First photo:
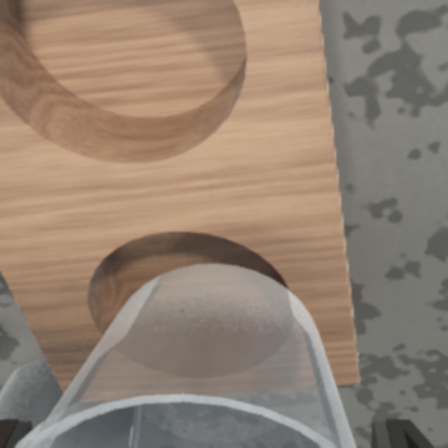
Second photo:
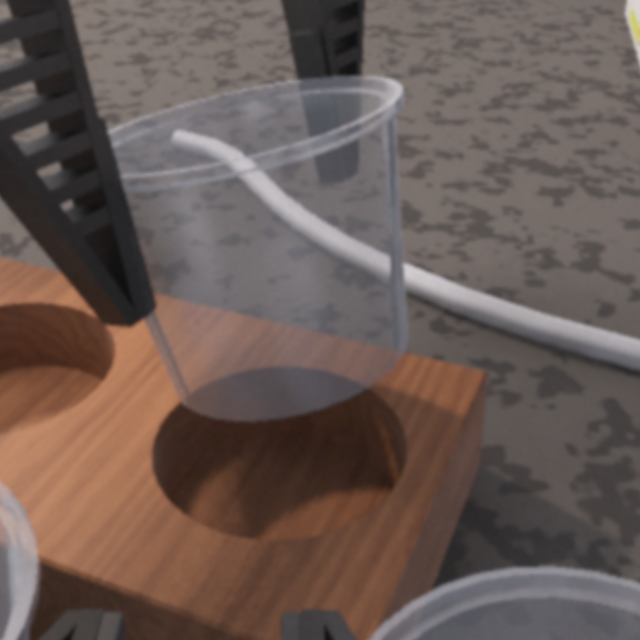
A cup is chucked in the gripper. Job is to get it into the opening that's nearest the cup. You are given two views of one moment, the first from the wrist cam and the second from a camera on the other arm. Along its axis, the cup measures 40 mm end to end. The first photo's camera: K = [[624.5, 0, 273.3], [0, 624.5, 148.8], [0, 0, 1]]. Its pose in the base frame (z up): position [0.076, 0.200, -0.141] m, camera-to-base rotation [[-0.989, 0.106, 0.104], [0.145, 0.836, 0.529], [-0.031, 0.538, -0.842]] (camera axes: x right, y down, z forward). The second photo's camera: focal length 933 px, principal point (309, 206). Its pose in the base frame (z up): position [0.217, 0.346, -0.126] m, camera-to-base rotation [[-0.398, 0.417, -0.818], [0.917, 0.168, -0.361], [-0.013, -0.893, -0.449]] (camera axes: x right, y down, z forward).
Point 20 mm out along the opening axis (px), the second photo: (276, 342)
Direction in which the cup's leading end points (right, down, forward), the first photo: [0.00, -0.32, 0.95]
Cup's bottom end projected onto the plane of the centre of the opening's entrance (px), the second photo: (292, 417)
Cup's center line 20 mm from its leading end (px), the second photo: (264, 243)
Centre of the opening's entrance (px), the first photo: (191, 311)
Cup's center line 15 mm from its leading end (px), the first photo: (207, 417)

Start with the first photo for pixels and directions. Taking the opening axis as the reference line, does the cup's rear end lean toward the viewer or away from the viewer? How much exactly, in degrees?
14 degrees toward

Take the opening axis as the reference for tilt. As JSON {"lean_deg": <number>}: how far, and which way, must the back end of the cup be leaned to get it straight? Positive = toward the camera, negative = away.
{"lean_deg": -14}
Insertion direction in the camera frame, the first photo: [0.03, -0.54, 0.84]

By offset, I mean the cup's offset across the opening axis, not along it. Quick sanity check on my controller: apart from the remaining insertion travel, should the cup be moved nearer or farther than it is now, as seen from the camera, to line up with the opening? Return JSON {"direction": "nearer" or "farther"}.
{"direction": "farther"}

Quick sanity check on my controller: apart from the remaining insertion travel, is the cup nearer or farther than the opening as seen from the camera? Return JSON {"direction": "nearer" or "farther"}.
{"direction": "nearer"}
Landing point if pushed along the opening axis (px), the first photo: (222, 305)
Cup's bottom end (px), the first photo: (215, 358)
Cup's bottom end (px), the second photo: (290, 355)
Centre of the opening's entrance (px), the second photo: (279, 442)
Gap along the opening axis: 13 mm

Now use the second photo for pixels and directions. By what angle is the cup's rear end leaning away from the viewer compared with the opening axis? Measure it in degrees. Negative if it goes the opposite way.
9

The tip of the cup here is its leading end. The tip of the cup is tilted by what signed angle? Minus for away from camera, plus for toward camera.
+9°
